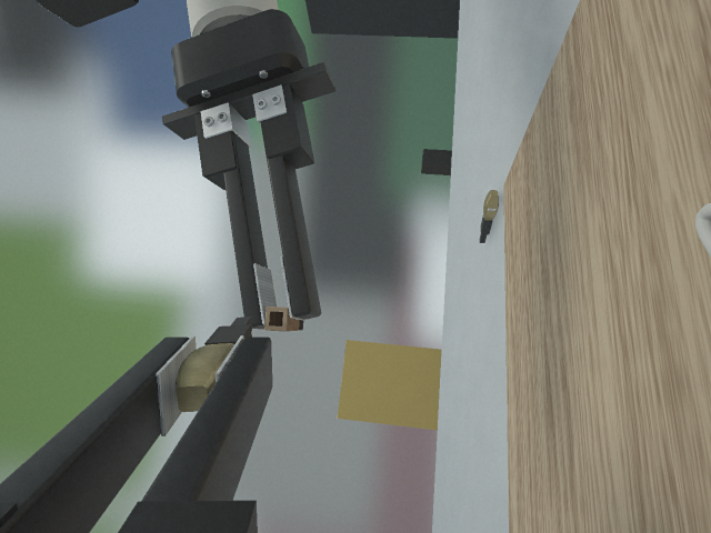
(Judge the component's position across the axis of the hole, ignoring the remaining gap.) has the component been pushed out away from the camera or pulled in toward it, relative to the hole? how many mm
pushed out away from the camera, 4.0 mm

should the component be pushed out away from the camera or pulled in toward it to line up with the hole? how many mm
pulled in toward the camera, 4.0 mm

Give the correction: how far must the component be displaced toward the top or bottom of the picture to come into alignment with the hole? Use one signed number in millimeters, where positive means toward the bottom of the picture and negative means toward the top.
-2.0 mm

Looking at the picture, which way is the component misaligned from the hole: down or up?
Down

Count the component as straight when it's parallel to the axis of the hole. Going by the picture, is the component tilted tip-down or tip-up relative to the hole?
tip-up

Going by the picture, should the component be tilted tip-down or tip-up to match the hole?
tip-down

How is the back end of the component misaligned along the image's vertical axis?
Tilted down

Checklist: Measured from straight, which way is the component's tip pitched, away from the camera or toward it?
The tip is pitched 14.2° away from the camera.
